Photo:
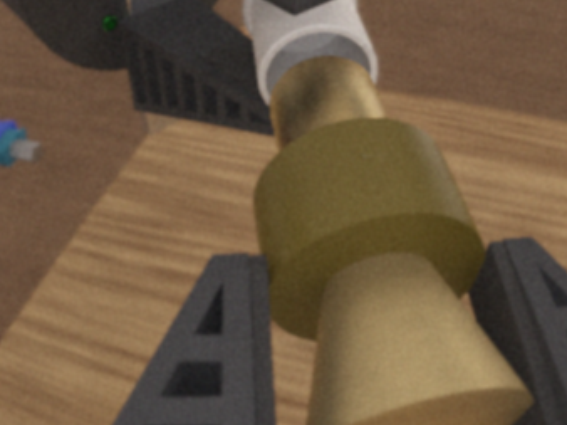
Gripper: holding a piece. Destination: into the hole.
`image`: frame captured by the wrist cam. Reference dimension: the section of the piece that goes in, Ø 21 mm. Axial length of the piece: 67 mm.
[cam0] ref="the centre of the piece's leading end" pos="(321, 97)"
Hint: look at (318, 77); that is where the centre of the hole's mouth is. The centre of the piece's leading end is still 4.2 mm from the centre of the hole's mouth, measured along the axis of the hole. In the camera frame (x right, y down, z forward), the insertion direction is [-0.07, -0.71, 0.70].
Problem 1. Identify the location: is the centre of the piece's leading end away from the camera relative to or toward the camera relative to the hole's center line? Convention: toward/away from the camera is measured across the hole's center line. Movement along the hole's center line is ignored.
away
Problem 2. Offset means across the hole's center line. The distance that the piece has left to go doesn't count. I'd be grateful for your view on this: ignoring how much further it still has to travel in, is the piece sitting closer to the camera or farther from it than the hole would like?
farther
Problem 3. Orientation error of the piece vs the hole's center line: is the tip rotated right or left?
left
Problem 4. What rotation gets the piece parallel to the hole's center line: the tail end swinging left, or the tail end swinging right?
left
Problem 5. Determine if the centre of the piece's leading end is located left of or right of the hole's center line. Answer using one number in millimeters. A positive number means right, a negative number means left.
-0.5
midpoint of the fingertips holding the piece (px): (375, 273)
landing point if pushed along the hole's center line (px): (318, 85)
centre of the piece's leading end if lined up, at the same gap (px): (322, 90)
